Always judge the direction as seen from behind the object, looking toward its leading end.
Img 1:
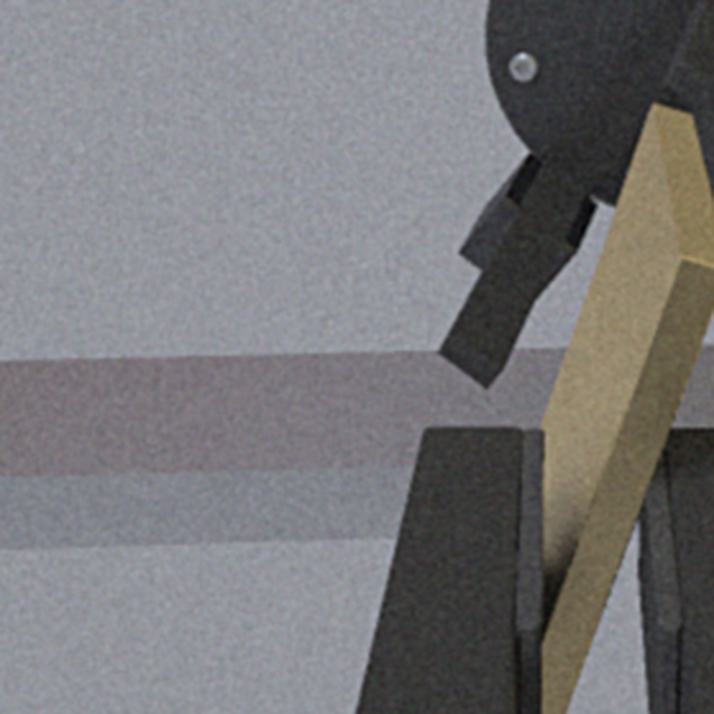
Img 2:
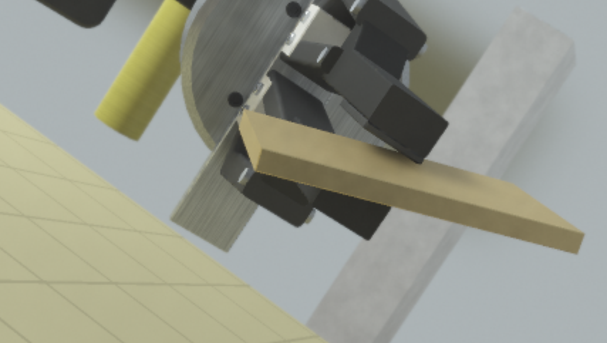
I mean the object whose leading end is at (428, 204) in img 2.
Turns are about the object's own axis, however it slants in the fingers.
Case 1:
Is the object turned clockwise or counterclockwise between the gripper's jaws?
clockwise
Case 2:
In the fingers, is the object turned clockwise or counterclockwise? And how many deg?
17° clockwise
